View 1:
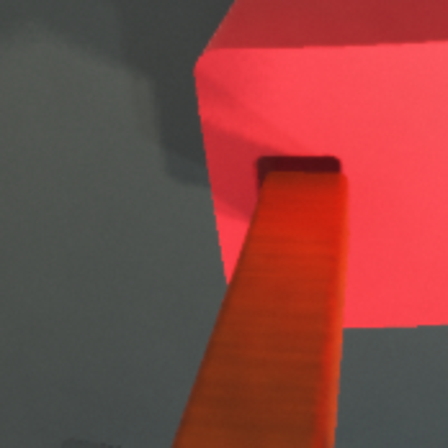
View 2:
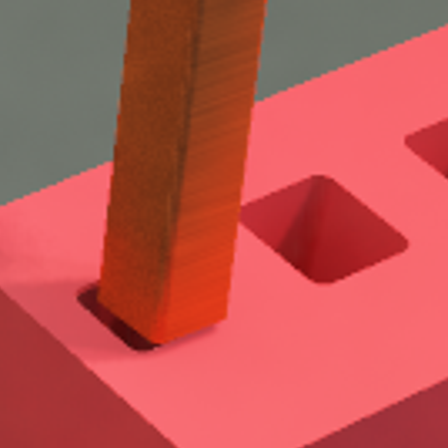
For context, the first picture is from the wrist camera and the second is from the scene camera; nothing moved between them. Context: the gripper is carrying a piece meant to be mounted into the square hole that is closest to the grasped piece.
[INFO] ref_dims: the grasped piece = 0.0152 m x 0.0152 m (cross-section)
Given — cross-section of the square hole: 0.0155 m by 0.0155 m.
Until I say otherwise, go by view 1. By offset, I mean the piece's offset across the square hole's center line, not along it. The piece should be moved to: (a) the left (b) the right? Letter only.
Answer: a

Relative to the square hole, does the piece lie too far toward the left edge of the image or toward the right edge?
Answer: It lies too far toward the right edge.

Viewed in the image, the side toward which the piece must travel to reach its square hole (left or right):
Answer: Left

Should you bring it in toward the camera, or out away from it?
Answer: In toward the camera

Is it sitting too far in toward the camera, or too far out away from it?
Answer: Too far out away from it

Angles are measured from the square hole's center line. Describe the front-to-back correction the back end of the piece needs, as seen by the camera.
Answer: Leaning away from the camera

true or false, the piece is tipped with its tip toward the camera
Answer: false

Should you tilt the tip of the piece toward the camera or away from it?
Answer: toward
